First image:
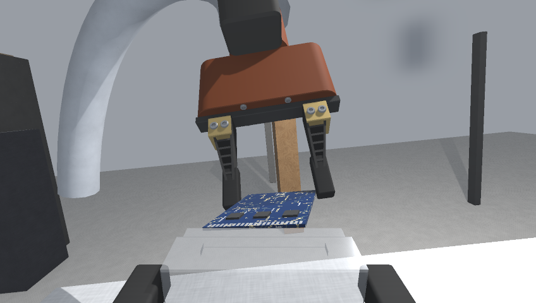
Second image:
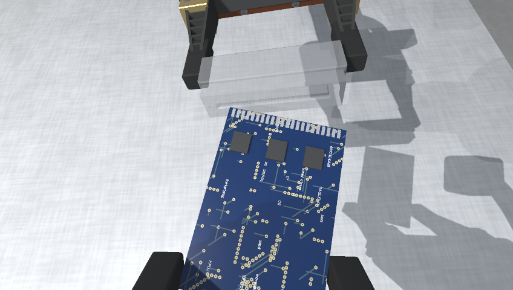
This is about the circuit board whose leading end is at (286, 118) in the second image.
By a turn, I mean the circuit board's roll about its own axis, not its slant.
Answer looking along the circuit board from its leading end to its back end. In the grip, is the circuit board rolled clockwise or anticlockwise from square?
clockwise
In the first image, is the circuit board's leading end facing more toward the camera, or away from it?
toward
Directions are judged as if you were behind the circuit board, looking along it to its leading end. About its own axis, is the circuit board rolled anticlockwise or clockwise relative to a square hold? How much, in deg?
anticlockwise, 2°
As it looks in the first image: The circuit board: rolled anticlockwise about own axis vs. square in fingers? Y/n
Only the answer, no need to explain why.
no
